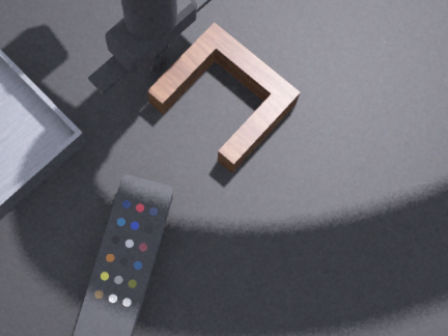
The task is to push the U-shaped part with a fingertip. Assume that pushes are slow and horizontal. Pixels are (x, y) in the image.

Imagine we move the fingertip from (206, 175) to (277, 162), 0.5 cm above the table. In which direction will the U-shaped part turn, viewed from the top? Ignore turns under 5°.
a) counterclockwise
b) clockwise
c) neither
a

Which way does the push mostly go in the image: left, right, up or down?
right
